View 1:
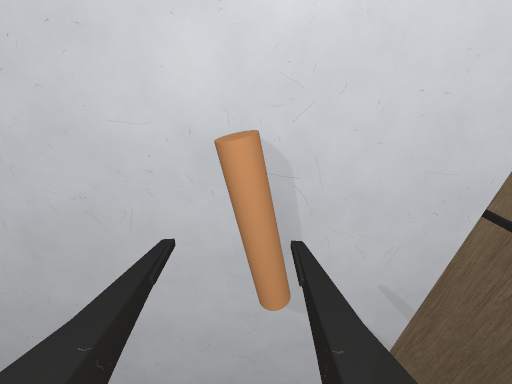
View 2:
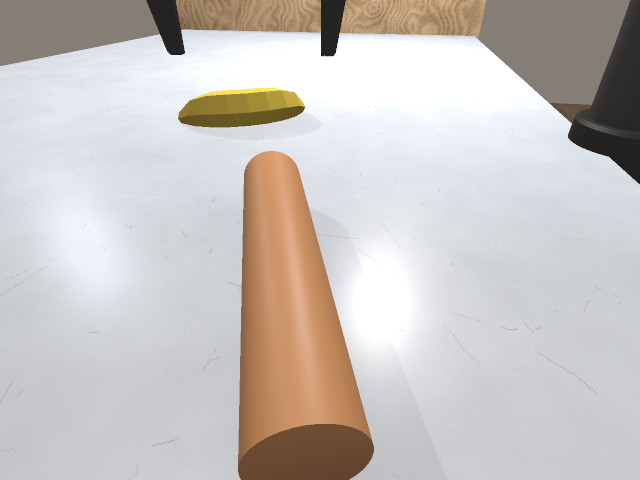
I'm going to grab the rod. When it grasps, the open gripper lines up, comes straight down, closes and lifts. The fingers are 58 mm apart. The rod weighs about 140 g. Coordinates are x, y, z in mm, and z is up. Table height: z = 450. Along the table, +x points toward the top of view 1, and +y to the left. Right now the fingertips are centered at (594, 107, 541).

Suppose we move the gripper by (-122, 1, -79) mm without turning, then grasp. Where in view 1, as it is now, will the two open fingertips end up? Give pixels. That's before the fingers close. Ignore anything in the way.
(217, 289) and (271, 290)

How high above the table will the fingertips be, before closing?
12 mm

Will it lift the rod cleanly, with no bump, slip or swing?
No
